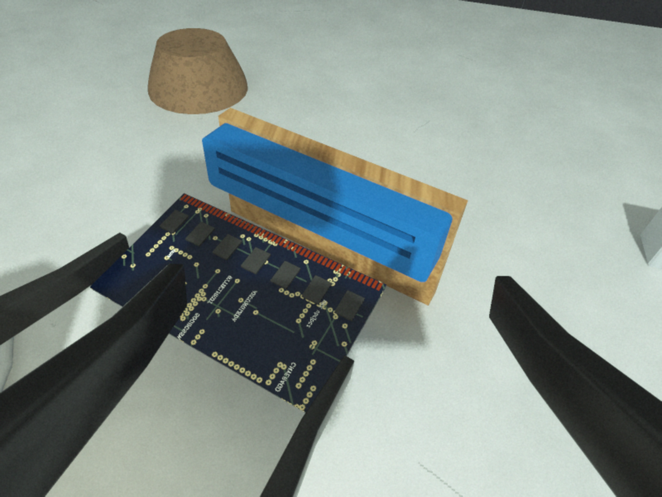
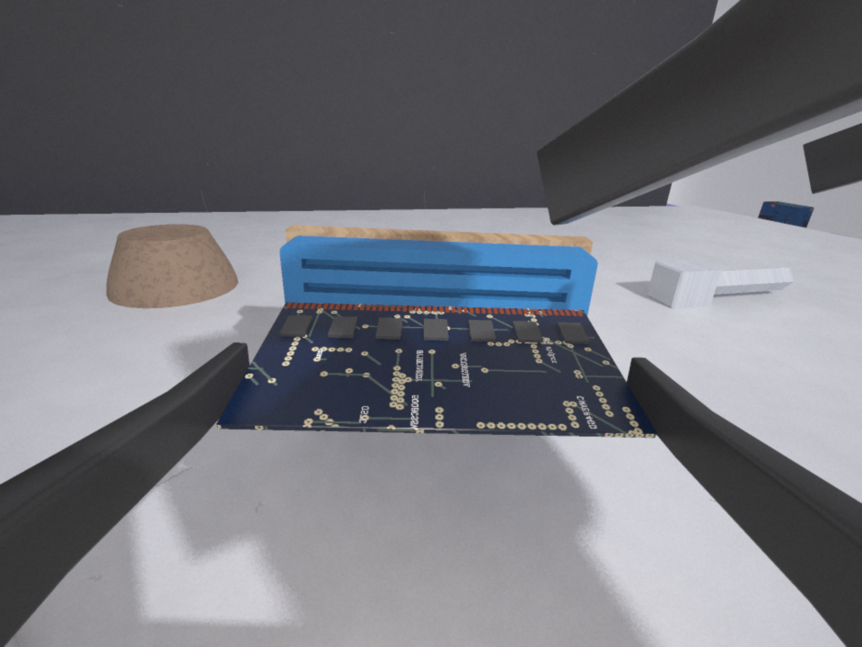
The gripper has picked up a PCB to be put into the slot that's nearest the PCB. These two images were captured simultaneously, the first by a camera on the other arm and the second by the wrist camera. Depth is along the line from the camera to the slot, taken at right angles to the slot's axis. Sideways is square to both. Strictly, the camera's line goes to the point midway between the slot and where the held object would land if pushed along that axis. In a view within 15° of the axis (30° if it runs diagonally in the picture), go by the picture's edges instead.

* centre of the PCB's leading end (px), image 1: (277,236)
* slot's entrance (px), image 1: (307,209)
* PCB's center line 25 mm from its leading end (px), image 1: (242,281)
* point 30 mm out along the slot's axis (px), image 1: (268,250)
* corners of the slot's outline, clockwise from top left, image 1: (219,167), (410,252), (408,258), (219,173)
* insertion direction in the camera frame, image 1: [0.51, -0.60, 0.61]
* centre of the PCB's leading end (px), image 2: (435,308)
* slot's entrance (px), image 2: (435,292)
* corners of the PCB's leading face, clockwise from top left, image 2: (293,302), (575,309), (574,313), (294,306)
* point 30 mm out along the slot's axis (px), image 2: (434,324)
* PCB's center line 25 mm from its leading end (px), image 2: (436,351)
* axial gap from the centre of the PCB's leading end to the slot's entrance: 23.2 mm
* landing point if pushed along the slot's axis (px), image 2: (436,285)
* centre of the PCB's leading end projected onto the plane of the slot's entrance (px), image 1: (307,205)

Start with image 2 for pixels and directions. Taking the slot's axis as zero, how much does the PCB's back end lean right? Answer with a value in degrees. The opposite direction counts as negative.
1

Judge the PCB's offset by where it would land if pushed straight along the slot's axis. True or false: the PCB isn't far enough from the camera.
True

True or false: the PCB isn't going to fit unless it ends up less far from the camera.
False

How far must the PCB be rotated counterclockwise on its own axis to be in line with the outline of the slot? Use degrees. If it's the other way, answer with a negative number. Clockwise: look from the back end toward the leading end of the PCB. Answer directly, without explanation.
0

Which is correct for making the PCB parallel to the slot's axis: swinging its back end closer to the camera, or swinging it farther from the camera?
closer

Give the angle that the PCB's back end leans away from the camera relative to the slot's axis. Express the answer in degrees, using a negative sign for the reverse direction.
8

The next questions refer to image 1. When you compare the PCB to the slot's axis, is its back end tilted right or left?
right
